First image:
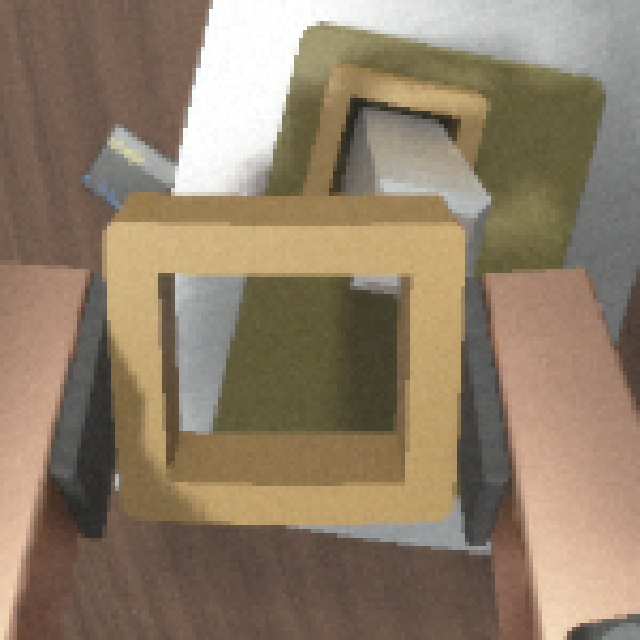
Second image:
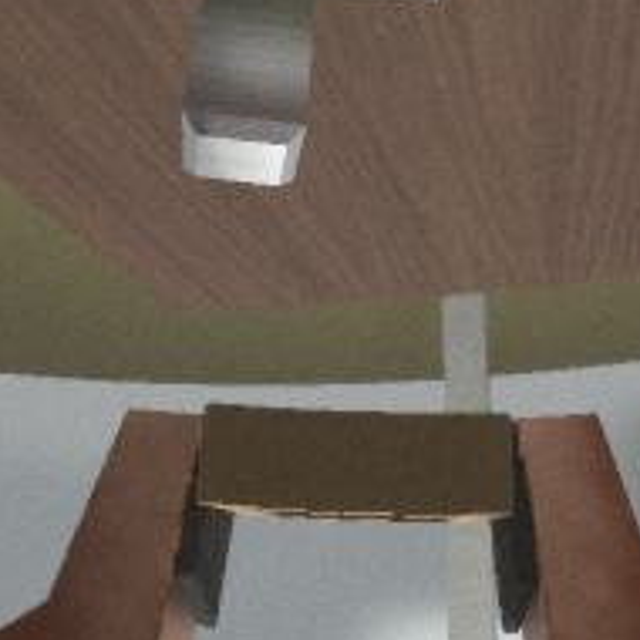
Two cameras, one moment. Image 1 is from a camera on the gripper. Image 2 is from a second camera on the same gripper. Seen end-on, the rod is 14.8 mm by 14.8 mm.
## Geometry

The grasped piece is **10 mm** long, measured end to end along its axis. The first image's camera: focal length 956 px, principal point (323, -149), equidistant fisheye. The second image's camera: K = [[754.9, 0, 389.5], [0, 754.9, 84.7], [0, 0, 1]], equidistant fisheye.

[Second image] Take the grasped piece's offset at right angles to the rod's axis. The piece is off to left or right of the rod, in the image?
Right
